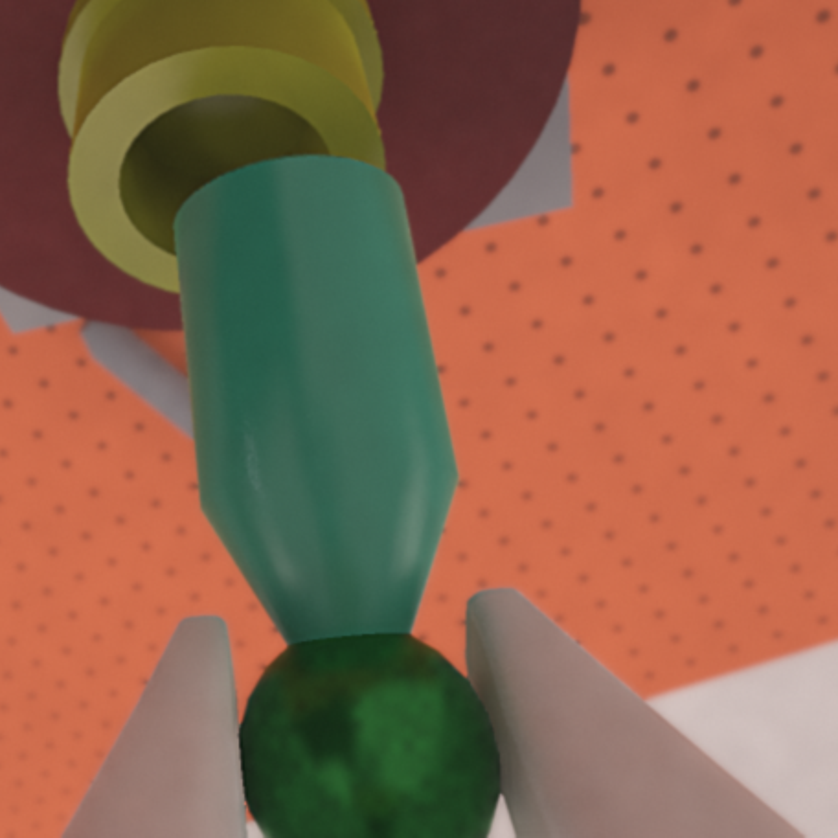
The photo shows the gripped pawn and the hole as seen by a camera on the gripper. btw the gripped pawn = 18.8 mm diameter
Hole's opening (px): [225, 186]
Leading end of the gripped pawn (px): [286, 214]
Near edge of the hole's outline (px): [214, 95]
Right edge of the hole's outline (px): [333, 174]
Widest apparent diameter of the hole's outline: 215 px
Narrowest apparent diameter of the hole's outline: 169 px
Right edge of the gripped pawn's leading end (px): [395, 199]
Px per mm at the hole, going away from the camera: 8.8
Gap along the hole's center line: 0.65 cm
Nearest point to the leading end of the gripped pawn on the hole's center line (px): [229, 234]
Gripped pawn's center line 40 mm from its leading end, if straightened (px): [349, 693]
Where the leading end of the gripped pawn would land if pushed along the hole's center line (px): [280, 166]
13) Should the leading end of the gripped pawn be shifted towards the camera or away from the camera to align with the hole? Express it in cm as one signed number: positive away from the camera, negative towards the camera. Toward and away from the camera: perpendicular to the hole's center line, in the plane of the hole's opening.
+0.16
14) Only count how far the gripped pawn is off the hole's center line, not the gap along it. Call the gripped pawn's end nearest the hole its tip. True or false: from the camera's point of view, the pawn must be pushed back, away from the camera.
True
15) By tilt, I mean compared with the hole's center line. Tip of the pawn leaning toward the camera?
Yes
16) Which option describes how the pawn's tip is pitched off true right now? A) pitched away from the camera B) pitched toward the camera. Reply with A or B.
B
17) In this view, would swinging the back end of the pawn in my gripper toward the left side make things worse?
No
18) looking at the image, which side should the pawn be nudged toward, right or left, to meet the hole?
left
